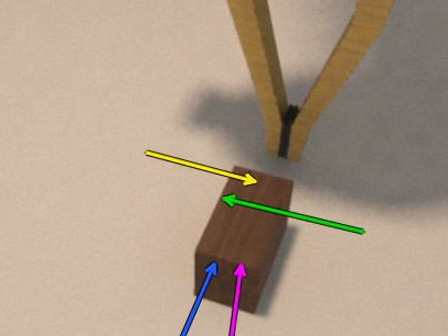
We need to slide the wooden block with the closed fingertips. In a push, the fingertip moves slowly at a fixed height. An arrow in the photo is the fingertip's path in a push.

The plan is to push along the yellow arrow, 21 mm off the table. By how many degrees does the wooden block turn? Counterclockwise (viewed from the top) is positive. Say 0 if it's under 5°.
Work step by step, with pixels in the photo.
The push goes from (147, 152) to (254, 181).
In the photo, it goes mostly right.
The center of mass is at (244, 238). Projected to the push's height, it's at (245, 224).
The push's line passes above the center of mass.
Pushing right, above the center of mass, turns it clockwise.
Answer: -30
